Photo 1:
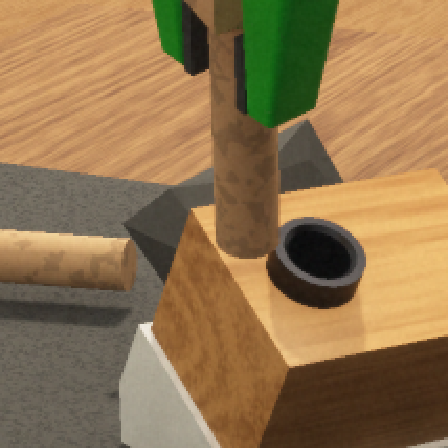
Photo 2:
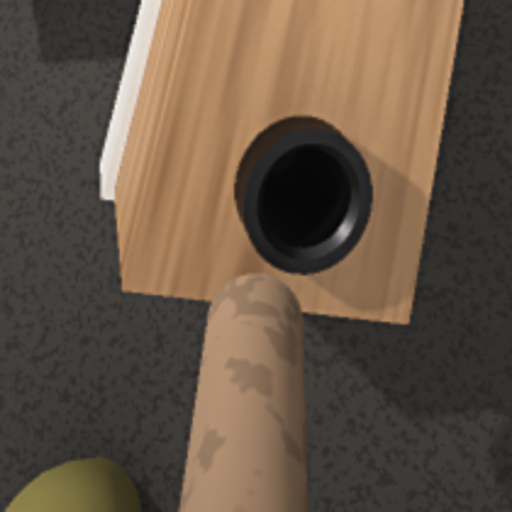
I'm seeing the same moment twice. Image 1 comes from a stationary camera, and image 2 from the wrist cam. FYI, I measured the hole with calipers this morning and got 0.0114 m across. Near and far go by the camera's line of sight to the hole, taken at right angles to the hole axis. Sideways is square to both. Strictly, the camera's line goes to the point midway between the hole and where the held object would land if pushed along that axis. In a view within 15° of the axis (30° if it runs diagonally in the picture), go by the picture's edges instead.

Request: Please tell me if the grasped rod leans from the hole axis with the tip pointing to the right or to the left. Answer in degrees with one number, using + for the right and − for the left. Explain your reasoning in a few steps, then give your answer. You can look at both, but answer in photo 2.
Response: Tip at [255, 322]
20 mm back along its center line: [245, 483]
If it were straight, that would be at [302, 444]
The difference has a component of 70.5 px to the left
At about 12.41 px/mm, that's 70.5 / 12.41 = 5.7 mm
Its back end leans asin(5.7 / 20) = 17° that way, so its tip points to the right
Answer: +17
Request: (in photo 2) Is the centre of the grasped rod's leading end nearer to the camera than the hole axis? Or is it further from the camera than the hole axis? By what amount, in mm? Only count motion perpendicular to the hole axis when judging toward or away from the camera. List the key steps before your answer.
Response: Photo 2: tip at [255, 322], hole at [309, 200]
Photo 1: tip at [247, 238], hole at [320, 251]
Let g be the gap along the axis, d the offset away from photo 2's camera, and s the offset to the right in photo 2
s ≈ -11.8 mm
In photo 2 it looks 5.5 mm out along the axis: 0.44 g + 0.89 d + 0.11 s = 5.5
In photo 1 it looks -2.6 mm out along the axis: 0.74 g - 0.67 d - 0.06 s = -2.6
Solving: g = 1.7 mm, d = 6.8 mm
Answer: further, 6.8 mm
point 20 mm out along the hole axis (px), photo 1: [352, 169]
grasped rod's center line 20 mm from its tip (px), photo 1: [245, 144]
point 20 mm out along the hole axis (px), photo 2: [367, 283]
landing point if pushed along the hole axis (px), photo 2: [252, 313]
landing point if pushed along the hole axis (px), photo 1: [245, 245]
